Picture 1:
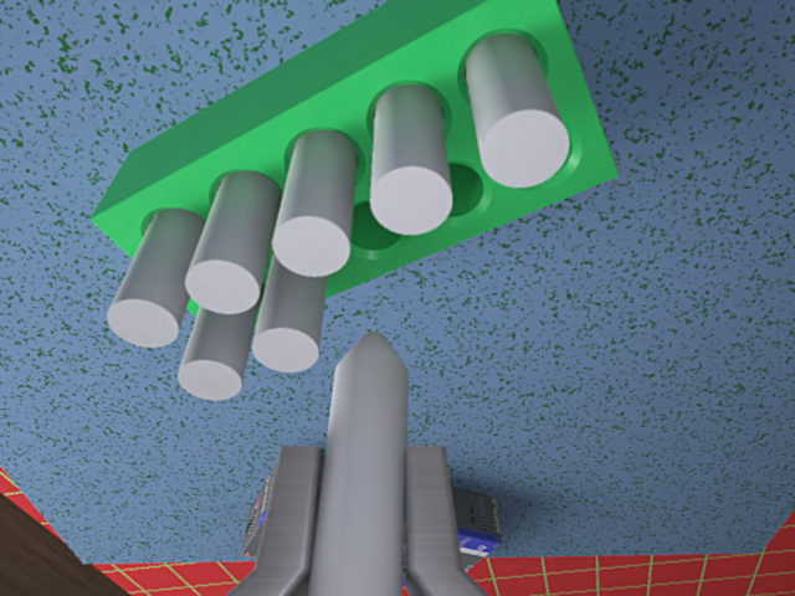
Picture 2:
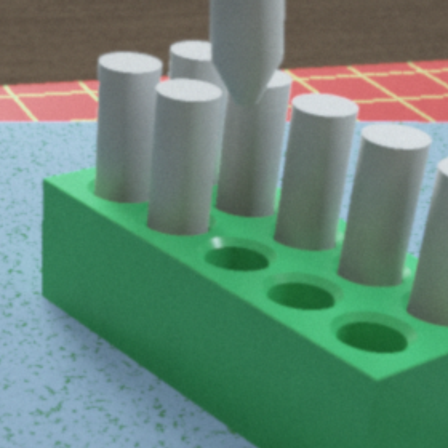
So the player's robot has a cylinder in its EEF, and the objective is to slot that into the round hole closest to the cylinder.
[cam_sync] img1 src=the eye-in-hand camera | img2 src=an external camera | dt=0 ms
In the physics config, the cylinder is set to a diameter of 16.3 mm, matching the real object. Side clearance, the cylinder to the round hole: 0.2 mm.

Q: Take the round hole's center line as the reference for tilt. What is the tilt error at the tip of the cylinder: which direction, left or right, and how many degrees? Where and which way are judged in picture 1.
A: Right, 2°

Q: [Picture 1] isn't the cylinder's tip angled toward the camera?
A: yes

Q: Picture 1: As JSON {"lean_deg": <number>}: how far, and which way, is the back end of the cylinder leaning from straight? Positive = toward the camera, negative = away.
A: {"lean_deg": -6}

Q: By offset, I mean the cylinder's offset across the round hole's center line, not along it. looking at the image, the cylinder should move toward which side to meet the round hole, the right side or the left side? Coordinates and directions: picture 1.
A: the left side

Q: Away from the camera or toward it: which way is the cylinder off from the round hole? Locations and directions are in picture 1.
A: away
